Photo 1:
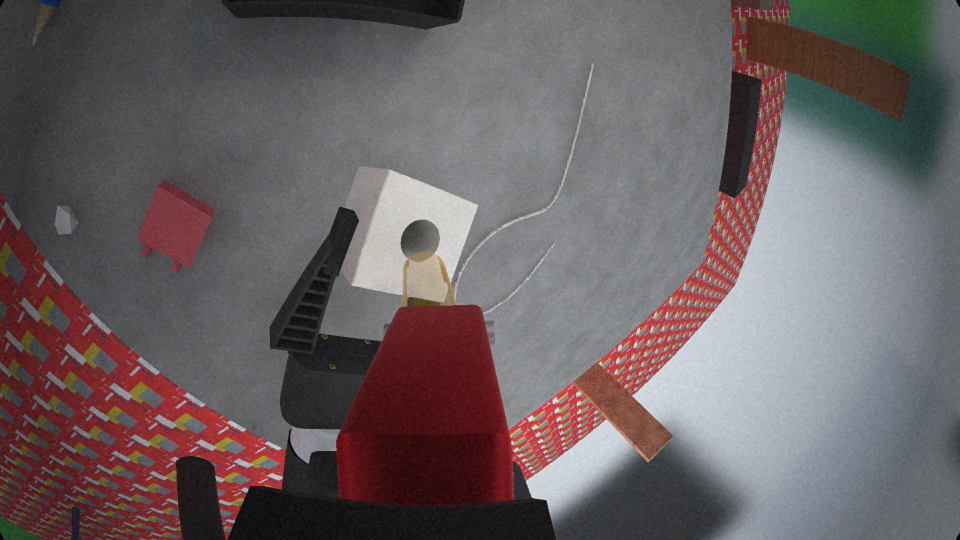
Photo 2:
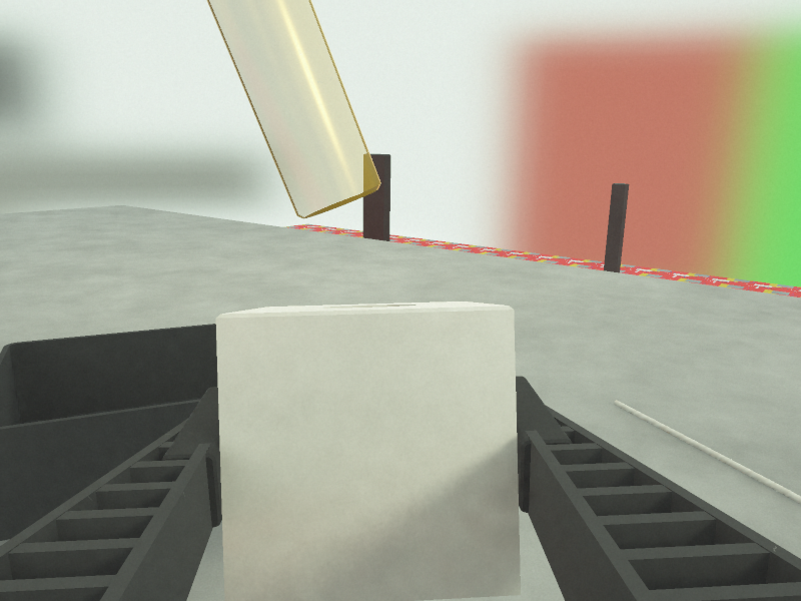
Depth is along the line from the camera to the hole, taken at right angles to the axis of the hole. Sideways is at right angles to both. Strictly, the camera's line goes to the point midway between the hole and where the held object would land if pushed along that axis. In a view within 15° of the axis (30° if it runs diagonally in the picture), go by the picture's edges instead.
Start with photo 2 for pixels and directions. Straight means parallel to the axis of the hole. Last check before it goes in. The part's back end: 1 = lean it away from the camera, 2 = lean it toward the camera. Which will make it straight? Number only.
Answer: 1
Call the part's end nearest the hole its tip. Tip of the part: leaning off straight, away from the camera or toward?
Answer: Away
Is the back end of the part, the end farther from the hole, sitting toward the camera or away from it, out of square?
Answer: Toward the camera
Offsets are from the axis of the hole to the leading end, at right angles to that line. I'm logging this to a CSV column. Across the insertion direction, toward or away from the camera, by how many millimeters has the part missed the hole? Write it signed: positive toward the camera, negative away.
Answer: 11
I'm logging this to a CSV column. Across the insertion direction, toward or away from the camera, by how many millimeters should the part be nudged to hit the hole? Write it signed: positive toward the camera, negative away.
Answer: -11
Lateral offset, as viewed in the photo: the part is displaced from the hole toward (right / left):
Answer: Left
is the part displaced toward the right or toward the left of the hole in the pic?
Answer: toward the left
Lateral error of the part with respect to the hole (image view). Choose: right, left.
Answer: Left
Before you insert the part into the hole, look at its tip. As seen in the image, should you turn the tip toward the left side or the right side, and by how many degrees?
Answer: The left side, 20 degrees
